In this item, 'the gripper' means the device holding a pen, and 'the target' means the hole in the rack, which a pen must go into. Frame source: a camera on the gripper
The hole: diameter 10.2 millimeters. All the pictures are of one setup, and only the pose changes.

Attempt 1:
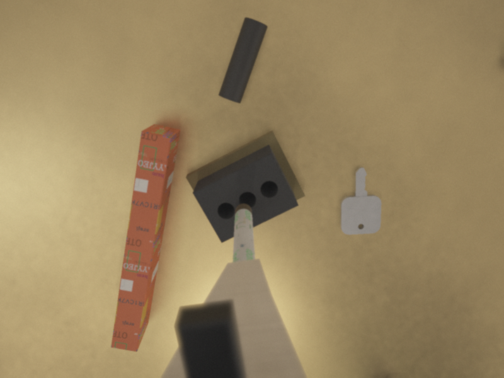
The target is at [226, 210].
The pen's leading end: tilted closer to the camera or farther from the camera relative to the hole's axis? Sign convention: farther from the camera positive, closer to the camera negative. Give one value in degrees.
+1
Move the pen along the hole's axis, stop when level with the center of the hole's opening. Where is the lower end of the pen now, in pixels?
[243, 209]
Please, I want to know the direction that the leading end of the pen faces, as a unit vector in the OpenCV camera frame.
[-0.02, -0.26, 0.97]

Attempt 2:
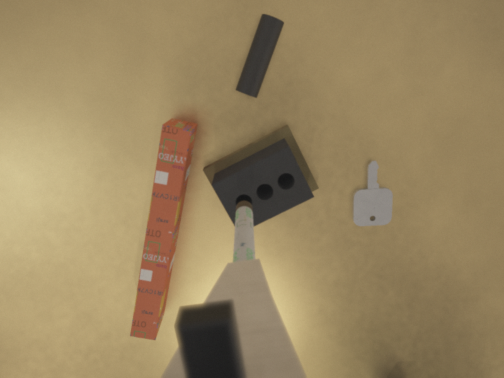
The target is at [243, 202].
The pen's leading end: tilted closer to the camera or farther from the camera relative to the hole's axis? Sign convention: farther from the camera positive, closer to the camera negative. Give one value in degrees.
0
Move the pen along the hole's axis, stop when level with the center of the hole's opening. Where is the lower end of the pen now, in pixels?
[244, 202]
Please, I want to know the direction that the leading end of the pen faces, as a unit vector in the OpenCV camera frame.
[-0.02, -0.28, 0.96]

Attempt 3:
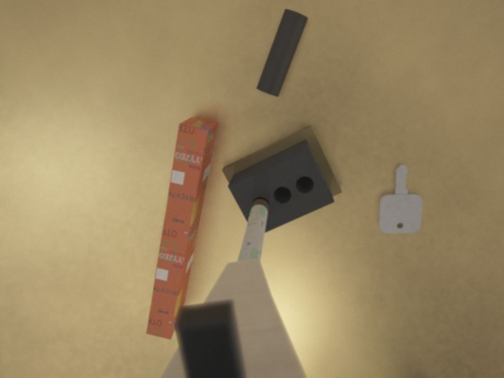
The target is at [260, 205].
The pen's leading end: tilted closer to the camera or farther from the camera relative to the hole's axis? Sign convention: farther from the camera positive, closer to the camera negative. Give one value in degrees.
0
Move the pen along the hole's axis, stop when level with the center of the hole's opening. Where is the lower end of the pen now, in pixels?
[260, 204]
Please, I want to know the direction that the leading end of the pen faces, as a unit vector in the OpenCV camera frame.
[0.09, -0.29, 0.95]

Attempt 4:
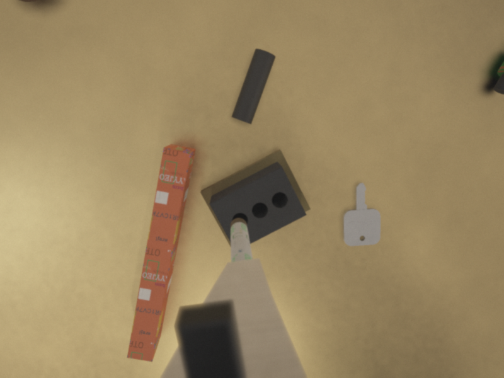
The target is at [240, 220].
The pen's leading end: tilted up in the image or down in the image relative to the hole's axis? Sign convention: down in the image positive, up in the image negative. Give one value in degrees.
+1
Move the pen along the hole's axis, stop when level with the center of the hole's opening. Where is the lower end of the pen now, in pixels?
[238, 216]
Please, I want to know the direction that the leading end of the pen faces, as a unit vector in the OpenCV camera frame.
[-0.06, -0.16, 0.99]

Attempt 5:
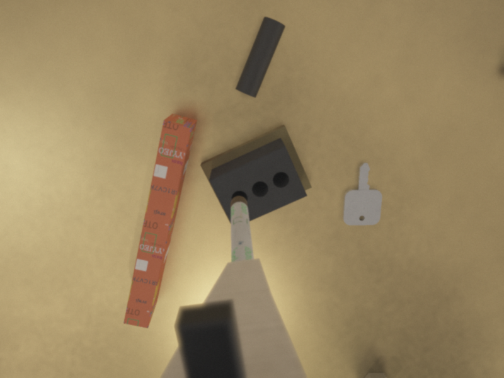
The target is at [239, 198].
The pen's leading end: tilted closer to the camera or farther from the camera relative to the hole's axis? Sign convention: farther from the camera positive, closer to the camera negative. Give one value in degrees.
-1
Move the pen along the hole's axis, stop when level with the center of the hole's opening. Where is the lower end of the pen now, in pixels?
[238, 192]
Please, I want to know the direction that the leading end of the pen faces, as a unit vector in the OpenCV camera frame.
[-0.05, -0.31, 0.95]

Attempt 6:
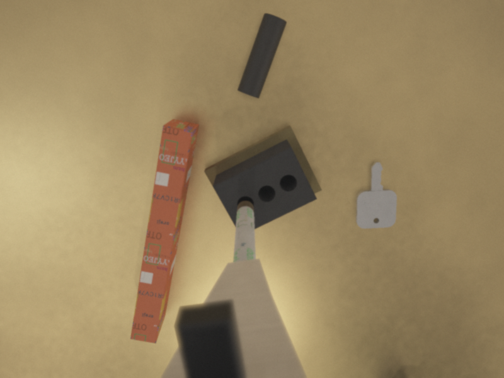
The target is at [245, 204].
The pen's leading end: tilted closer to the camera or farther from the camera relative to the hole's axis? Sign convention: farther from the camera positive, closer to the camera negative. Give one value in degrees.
0
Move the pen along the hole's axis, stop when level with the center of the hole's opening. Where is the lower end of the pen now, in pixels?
[245, 204]
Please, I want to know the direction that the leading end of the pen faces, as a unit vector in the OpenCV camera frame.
[-0.01, -0.27, 0.96]

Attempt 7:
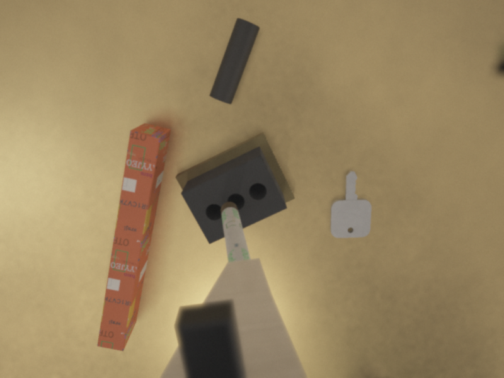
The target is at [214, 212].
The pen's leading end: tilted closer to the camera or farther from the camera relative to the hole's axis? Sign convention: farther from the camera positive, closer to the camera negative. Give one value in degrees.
+1
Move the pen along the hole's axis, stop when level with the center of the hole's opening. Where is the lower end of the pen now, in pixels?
[229, 207]
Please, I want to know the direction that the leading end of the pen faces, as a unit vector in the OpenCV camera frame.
[-0.12, -0.27, 0.96]

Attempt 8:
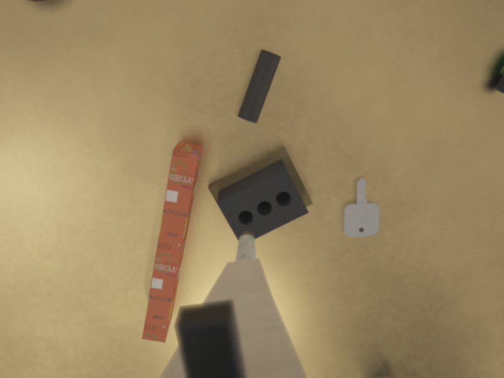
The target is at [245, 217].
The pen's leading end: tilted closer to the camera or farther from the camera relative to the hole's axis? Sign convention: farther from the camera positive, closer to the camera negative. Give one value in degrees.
+12
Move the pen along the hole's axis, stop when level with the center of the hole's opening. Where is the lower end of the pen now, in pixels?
[245, 217]
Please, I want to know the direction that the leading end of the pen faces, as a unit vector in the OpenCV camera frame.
[0.00, -0.07, 1.00]
